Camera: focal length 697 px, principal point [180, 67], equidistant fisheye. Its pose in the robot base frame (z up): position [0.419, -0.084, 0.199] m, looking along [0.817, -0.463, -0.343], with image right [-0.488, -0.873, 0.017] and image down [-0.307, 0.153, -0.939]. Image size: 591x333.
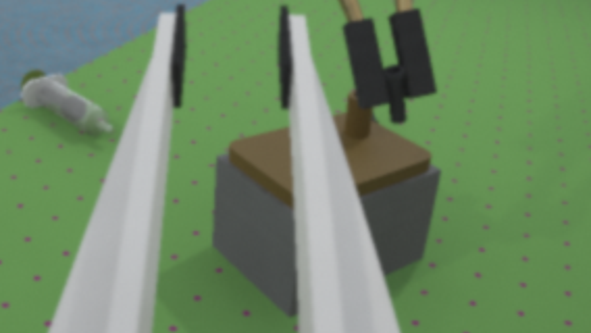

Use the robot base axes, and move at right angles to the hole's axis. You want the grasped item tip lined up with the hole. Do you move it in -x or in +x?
+x
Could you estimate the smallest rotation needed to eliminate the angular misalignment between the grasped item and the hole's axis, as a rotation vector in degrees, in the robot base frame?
[14, -3, 0]
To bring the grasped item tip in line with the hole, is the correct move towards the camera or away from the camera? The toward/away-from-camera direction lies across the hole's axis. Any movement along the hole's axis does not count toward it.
Away
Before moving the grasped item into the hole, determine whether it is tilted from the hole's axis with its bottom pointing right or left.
Right
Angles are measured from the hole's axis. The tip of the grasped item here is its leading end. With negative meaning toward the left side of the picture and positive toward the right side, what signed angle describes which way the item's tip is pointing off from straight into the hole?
+12°
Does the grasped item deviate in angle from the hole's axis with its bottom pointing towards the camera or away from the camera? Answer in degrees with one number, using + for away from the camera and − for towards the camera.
9
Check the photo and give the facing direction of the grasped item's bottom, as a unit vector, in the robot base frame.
[-0.05, -0.25, -0.97]
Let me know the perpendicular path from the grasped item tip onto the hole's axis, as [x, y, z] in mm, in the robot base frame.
[32.9, -11.9, 0.0]
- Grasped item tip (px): [398, 119]
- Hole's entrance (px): [361, 95]
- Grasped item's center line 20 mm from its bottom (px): [394, 72]
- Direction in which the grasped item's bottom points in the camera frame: [0.23, 0.89, 0.41]
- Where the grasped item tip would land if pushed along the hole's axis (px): [396, 129]
